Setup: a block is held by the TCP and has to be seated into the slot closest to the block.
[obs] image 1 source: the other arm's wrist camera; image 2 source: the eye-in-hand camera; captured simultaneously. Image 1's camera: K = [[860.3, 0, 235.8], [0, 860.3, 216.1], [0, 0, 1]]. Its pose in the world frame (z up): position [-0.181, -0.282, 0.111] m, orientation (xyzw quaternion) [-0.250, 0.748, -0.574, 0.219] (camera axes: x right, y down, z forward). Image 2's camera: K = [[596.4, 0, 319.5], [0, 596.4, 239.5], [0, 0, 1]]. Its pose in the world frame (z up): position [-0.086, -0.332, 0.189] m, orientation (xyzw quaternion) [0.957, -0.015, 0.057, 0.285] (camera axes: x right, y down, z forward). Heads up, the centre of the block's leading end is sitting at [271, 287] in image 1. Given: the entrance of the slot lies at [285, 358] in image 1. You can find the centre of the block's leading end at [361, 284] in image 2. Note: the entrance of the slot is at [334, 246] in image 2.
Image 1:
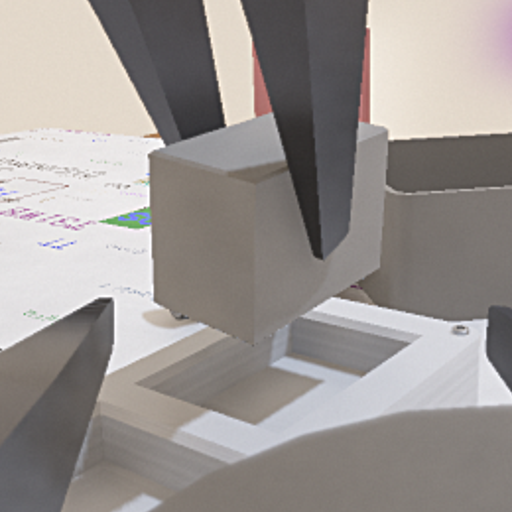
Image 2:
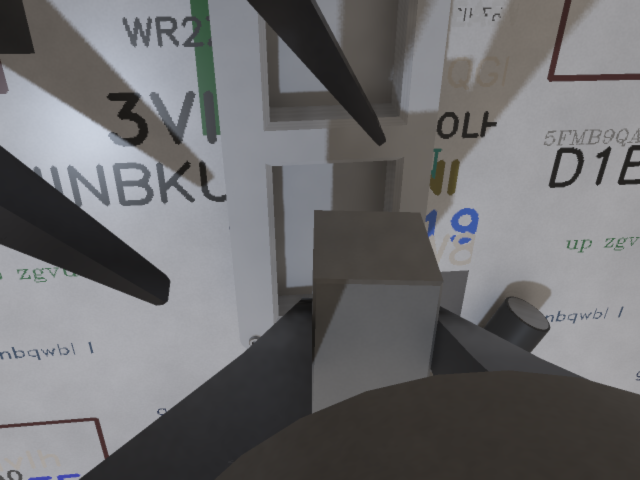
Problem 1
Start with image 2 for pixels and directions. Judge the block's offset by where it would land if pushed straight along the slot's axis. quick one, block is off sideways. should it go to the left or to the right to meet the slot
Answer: to the left
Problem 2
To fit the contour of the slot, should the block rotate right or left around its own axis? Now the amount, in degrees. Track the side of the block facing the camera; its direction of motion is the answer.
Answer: Left, 1.6°
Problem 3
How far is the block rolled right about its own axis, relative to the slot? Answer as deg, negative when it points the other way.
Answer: 1.6
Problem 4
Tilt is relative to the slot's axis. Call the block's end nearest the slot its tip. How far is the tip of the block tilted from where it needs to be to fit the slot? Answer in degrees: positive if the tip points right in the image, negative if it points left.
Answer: +5.4°
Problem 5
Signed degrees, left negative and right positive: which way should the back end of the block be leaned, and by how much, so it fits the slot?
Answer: +5.4°
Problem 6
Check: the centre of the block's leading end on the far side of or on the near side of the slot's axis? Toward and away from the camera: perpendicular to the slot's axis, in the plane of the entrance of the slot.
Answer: Far side
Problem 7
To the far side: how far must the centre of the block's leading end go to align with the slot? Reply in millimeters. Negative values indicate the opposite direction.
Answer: -5
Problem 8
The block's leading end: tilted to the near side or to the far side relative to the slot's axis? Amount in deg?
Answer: Far side, 6.0°
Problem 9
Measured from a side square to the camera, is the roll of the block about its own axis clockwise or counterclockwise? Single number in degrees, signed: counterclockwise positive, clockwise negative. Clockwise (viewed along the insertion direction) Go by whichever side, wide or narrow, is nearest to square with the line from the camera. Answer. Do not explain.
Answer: -9.0
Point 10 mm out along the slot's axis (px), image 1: [284, 321]
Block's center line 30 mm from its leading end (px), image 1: [273, 176]
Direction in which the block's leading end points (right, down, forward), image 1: [0.00, 0.93, 0.37]
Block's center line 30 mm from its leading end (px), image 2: [368, 343]
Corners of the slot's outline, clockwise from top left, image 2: [272, 169], [397, 162], [385, 311], [279, 319]
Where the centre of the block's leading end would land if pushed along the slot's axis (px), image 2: [353, 255]
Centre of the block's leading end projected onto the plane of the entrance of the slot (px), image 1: [273, 347]
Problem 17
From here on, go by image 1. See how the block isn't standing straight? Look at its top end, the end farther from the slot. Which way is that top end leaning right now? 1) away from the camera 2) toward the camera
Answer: 2
